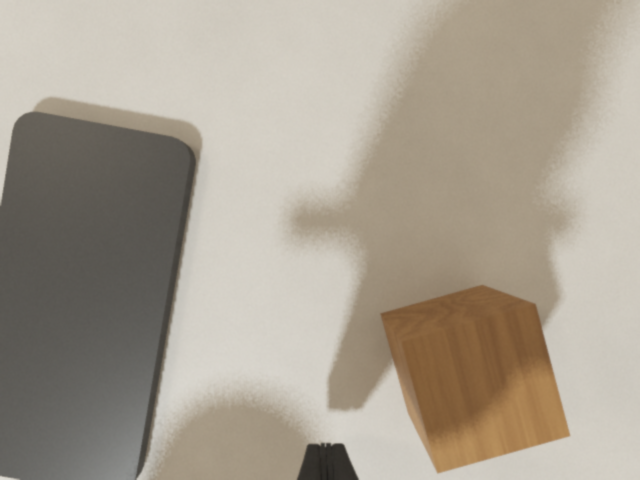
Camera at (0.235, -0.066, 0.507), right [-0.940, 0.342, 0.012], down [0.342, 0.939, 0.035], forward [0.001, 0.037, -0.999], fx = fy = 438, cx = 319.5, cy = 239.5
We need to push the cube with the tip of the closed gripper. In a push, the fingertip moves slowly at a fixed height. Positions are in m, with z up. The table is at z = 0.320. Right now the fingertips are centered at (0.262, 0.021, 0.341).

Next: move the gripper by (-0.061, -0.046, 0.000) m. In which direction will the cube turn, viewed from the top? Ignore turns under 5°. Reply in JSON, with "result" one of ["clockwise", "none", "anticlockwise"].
{"result": "clockwise"}

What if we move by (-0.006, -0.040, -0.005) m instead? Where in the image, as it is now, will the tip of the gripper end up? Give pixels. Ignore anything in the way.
(306, 354)

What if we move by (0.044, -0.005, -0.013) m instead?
(222, 468)
